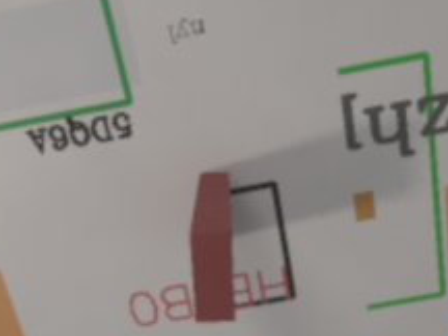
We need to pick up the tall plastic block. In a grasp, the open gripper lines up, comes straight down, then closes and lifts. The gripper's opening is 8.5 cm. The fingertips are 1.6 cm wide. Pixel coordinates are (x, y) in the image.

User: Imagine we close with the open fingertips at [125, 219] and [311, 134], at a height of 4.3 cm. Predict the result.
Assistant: A finger catches its edge, and pushes it aside.
